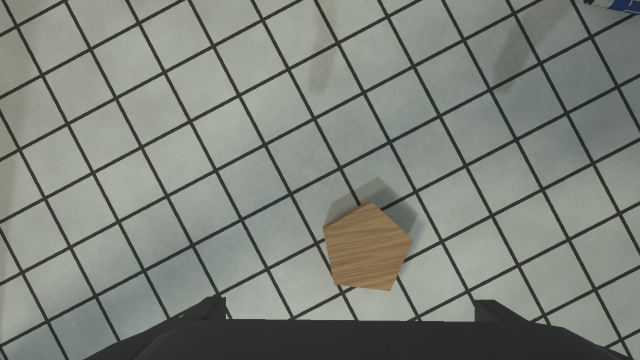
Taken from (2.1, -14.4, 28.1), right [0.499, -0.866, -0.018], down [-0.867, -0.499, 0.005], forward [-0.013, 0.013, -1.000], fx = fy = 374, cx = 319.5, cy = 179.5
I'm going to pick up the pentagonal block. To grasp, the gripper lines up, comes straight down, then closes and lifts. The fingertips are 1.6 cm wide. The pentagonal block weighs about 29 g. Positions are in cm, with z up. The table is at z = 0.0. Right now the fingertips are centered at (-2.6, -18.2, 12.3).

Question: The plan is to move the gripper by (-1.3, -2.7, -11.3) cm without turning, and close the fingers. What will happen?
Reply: It slips out as the fingers close.

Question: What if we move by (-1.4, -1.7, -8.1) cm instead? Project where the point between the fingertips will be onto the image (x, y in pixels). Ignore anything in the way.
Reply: (353, 302)
